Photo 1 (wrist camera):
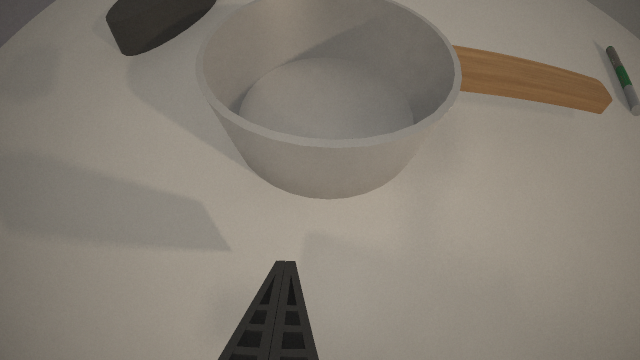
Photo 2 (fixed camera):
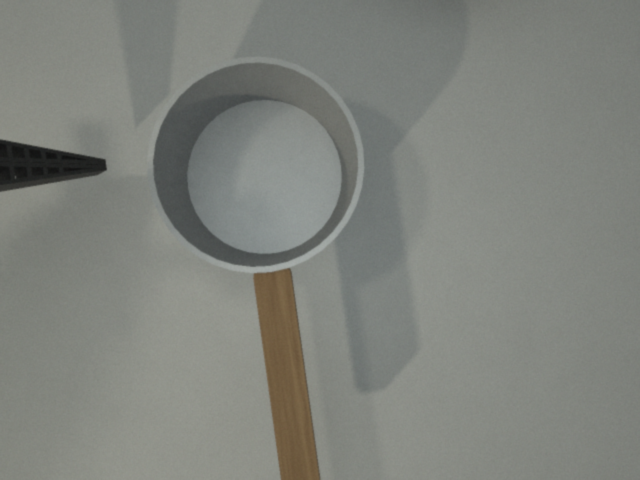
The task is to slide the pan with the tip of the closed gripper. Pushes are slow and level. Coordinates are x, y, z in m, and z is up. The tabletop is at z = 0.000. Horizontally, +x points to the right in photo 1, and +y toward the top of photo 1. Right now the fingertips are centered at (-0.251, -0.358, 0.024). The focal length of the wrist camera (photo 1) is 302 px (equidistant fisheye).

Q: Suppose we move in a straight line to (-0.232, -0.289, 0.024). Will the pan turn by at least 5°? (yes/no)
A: no

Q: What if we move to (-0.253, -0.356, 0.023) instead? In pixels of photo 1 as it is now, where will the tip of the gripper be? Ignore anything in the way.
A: (283, 275)
